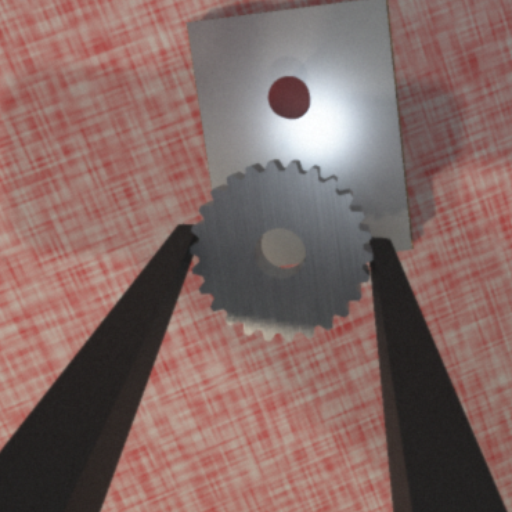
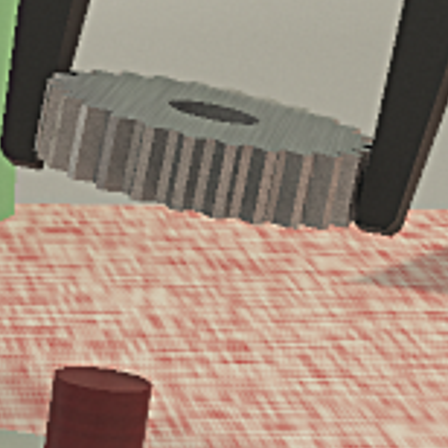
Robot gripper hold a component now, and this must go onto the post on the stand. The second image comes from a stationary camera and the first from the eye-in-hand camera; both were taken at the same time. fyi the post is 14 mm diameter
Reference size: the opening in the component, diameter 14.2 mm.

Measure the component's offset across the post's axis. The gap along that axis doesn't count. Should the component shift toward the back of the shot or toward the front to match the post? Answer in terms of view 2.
Toward the front
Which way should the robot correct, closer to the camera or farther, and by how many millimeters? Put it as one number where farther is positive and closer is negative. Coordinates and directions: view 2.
-43.2 mm
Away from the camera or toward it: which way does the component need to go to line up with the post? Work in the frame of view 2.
toward
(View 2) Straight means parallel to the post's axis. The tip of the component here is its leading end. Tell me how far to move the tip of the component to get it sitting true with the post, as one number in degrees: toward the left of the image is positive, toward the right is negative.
-4°
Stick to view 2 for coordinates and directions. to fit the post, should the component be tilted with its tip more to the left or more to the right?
right
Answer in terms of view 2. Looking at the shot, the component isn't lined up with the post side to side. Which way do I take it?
Left
